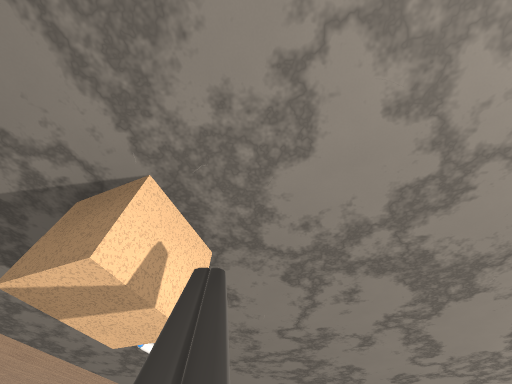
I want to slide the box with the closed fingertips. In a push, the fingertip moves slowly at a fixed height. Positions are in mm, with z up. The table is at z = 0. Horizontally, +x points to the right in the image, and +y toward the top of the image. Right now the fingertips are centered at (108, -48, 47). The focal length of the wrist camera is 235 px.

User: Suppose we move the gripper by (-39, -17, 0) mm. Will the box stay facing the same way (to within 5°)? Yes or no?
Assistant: Yes

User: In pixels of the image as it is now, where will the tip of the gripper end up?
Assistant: (137, 289)

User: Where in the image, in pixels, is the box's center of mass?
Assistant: (130, 264)

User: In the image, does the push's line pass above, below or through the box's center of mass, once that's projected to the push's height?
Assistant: Through it

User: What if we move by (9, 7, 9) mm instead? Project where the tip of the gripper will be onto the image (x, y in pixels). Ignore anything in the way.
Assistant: (227, 281)

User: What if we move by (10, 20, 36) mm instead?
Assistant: (213, 343)

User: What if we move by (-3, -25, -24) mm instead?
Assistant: (218, 261)

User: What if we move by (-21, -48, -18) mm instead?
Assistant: (191, 291)

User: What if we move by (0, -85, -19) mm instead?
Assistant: (229, 319)

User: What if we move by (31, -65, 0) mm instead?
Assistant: (273, 336)
